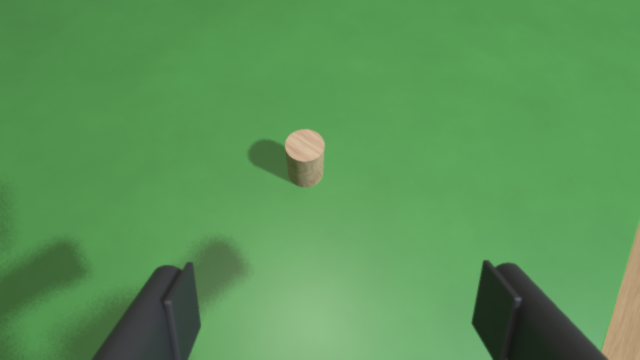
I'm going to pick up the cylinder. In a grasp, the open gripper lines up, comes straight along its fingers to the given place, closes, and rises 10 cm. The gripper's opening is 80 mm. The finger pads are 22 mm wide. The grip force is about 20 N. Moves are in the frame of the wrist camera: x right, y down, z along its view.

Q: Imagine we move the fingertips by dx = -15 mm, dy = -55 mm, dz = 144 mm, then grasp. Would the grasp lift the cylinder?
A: Yes.

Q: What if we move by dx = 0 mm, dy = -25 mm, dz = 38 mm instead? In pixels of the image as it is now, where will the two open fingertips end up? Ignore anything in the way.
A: (231, 198) and (434, 198)

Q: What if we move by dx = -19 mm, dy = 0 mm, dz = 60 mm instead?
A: (201, 252) and (377, 251)

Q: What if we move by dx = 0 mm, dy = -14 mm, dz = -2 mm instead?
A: (195, 247) and (479, 246)

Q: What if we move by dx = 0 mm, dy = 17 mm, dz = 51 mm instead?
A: (238, 296) and (425, 294)
